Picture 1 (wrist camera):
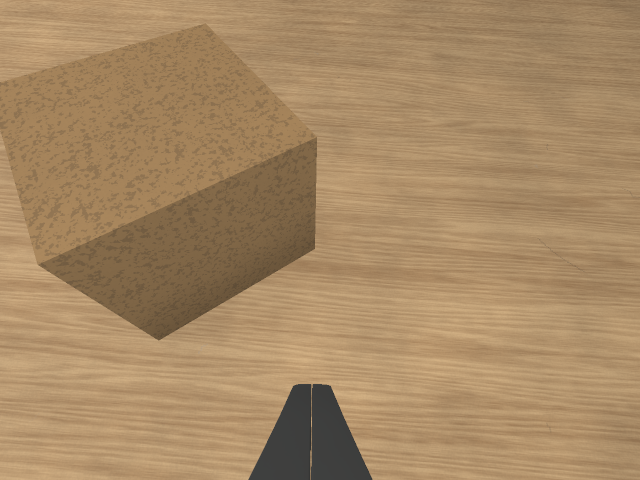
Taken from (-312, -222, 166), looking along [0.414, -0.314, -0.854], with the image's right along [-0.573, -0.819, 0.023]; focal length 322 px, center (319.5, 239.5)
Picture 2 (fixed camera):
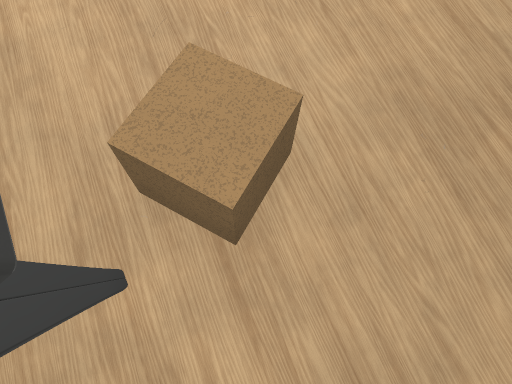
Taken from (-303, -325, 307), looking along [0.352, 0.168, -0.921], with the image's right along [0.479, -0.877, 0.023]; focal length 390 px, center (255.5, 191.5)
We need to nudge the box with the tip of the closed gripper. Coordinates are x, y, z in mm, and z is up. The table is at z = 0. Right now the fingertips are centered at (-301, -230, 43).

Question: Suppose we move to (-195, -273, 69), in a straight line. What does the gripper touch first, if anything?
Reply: The box

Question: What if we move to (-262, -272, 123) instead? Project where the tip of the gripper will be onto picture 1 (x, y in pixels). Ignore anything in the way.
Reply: (367, 75)
